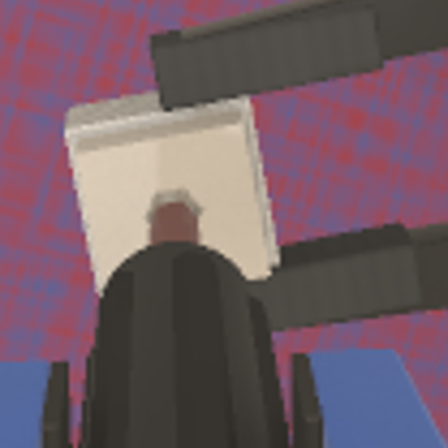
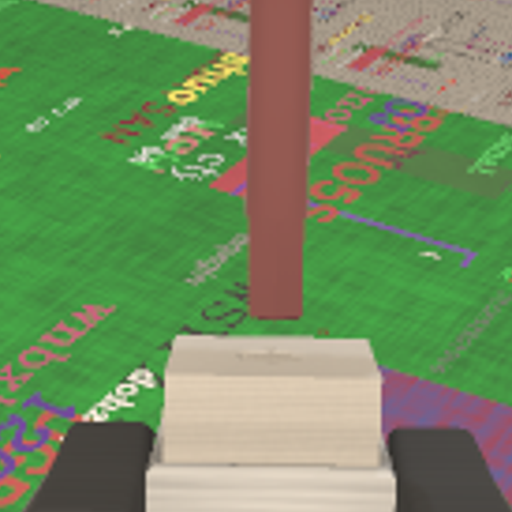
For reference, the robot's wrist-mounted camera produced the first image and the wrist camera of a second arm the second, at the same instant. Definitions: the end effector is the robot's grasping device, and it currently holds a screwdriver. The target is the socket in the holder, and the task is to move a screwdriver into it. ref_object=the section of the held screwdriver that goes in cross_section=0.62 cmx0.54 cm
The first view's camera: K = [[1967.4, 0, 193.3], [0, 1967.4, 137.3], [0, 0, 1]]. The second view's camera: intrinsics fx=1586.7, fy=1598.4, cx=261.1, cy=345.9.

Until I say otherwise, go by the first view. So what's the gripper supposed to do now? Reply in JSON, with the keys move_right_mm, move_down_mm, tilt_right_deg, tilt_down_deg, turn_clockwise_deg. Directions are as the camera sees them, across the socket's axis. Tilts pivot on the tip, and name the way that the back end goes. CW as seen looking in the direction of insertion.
{"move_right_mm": 0.0, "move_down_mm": 0.1, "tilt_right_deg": 0, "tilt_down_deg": 0, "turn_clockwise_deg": 0}
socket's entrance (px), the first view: (173, 215)
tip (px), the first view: (173, 222)
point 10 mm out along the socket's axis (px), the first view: (174, 236)
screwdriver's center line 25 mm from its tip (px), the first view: (175, 279)
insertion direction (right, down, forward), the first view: [-0.02, -0.22, 0.98]
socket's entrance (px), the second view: (272, 355)
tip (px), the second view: (274, 316)
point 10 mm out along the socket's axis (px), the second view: (274, 256)
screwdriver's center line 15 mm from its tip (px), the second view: (277, 165)
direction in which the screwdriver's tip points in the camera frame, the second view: [-0.02, 0.98, 0.18]
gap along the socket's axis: 3.9 mm
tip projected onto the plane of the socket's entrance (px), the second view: (273, 355)
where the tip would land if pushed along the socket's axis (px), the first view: (173, 214)
